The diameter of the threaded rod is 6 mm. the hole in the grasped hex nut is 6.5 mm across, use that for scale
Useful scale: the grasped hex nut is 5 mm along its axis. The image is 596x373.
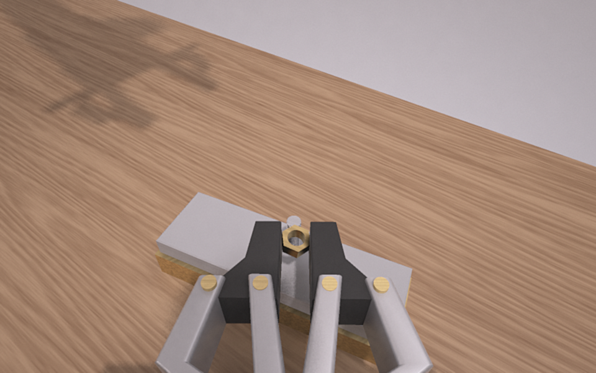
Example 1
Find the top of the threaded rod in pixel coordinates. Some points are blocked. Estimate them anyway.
(293, 220)
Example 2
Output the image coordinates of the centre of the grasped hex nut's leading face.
(294, 244)
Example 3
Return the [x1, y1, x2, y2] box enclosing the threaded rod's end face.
[286, 215, 301, 226]
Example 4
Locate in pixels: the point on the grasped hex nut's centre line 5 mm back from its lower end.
(296, 237)
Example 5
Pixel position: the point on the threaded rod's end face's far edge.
(294, 215)
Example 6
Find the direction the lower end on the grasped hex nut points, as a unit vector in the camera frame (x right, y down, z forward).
[-0.12, 0.63, 0.77]
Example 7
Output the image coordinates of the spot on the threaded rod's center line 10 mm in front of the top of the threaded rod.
(294, 204)
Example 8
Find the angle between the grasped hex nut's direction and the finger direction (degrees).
84 deg
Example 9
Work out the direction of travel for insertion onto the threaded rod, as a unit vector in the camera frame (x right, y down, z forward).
[-0.04, 0.71, 0.70]
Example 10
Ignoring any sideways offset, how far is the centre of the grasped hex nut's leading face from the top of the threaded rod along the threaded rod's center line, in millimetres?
2.0 mm
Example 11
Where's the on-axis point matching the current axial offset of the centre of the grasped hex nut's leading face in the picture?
(294, 217)
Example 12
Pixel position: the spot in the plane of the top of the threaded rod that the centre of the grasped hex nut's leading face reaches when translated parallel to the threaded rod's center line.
(294, 248)
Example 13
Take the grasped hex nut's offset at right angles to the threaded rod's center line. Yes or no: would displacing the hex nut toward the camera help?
No
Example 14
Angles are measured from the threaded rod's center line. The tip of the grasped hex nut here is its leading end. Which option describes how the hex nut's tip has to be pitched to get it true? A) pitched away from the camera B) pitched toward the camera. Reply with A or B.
B
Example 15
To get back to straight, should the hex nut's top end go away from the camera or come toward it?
Away
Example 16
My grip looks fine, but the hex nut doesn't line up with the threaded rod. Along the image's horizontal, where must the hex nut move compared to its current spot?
To the left of it.
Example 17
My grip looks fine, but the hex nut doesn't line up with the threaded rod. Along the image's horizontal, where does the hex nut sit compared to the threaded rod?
To the right of it.
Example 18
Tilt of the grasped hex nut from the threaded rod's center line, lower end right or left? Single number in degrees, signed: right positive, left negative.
-5
